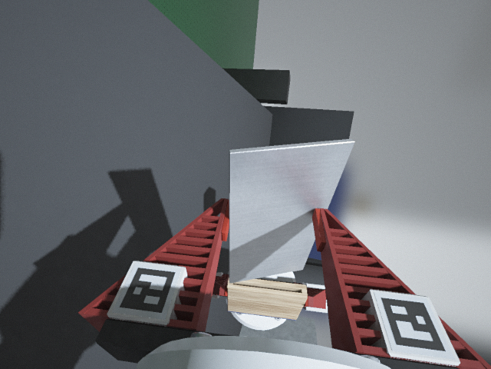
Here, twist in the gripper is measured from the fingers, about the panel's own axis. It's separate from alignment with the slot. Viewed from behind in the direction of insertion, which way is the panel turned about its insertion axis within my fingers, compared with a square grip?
Anticlockwise
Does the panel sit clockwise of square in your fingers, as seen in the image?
No
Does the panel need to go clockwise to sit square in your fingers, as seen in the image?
Yes
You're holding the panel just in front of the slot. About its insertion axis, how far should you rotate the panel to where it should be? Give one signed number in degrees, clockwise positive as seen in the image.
+18°
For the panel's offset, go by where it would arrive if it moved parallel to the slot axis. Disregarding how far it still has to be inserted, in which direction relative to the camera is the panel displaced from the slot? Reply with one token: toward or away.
toward
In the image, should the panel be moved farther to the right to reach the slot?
Yes
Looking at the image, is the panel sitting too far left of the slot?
Yes
